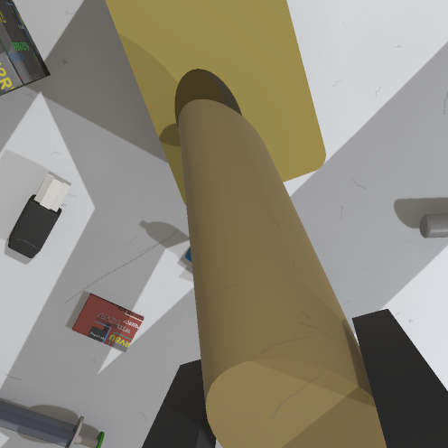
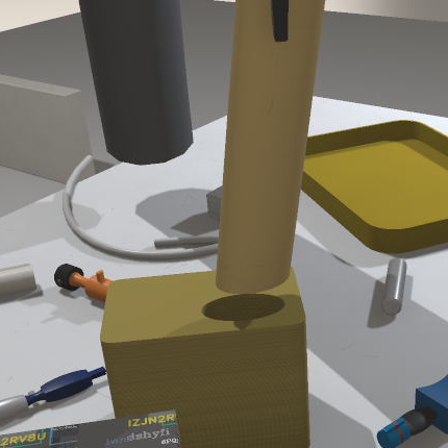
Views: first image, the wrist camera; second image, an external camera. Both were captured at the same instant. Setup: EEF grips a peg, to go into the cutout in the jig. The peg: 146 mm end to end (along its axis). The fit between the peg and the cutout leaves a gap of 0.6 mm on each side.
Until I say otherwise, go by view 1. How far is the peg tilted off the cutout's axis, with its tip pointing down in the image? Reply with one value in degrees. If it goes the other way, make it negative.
-9
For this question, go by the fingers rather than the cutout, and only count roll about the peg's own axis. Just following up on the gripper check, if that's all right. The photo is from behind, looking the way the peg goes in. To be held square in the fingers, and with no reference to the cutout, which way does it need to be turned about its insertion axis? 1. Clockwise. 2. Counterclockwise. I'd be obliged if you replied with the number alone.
1
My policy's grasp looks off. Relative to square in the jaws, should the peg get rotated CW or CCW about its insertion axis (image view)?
CW
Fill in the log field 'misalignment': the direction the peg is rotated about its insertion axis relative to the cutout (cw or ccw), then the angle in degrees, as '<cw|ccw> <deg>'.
ccw 28
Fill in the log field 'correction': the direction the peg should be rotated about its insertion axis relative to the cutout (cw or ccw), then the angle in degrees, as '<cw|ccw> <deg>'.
cw 28
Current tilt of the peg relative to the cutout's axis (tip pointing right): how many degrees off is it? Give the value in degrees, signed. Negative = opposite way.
1
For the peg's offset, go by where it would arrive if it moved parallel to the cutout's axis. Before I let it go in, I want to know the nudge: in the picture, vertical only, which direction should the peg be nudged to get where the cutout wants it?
Up
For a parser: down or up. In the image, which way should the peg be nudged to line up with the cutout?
up
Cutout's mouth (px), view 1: (211, 126)
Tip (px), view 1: (226, 146)
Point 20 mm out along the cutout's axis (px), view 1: (216, 134)
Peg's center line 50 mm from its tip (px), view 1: (242, 201)
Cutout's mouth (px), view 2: (243, 306)
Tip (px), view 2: (253, 278)
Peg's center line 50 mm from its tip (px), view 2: (262, 185)
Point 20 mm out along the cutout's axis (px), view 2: (240, 271)
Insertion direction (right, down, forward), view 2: [0.04, 0.88, 0.48]
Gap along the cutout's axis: 14.5 mm
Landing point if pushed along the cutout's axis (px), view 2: (255, 303)
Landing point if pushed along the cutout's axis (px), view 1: (222, 140)
